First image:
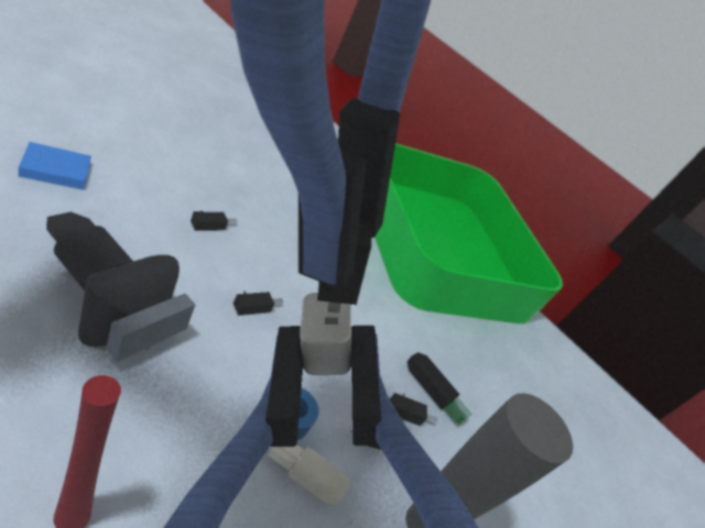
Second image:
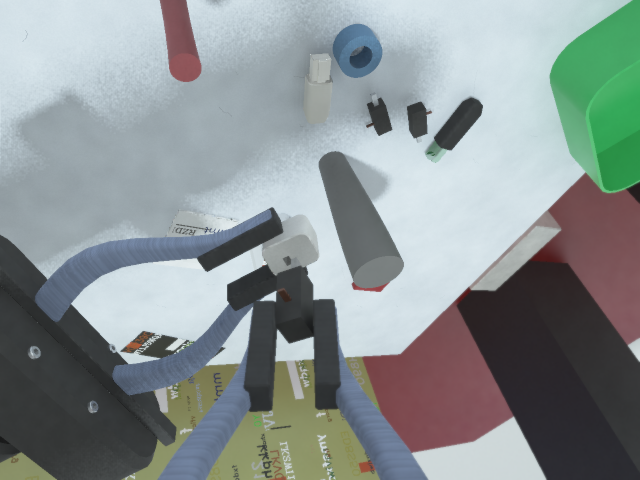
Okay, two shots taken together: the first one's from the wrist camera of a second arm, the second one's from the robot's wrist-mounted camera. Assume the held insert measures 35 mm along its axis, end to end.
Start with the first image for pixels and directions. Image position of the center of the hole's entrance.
(331,320)
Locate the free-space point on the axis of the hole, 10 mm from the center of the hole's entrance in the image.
(330,297)
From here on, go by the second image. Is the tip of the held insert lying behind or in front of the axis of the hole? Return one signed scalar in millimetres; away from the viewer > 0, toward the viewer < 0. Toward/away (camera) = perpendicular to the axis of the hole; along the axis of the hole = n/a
-0.8
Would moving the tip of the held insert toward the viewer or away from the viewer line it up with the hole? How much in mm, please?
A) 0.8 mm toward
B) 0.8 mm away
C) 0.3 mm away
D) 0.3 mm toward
B
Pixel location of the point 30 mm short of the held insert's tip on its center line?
(294,320)
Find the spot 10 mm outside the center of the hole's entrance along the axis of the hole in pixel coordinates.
(288,275)
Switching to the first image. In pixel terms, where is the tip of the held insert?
(333,309)
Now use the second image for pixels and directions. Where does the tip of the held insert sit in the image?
(295,261)
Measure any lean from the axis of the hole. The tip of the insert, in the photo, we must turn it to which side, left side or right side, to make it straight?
left
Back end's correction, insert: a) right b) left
a
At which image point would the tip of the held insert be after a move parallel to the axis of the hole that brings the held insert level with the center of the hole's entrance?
(295,258)
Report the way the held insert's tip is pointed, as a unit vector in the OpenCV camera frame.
[-0.03, -0.65, 0.76]
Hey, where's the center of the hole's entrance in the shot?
(287,260)
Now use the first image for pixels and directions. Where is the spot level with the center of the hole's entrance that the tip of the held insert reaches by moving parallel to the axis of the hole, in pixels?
(333,313)
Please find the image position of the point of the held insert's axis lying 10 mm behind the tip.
(337,289)
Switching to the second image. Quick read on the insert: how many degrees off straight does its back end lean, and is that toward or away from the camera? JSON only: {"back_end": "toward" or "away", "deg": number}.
{"back_end": "away", "deg": 11}
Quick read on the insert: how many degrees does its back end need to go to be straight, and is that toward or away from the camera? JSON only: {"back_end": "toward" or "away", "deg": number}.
{"back_end": "toward", "deg": 11}
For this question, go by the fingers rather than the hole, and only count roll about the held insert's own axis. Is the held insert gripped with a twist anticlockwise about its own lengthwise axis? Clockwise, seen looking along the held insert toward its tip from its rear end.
Yes
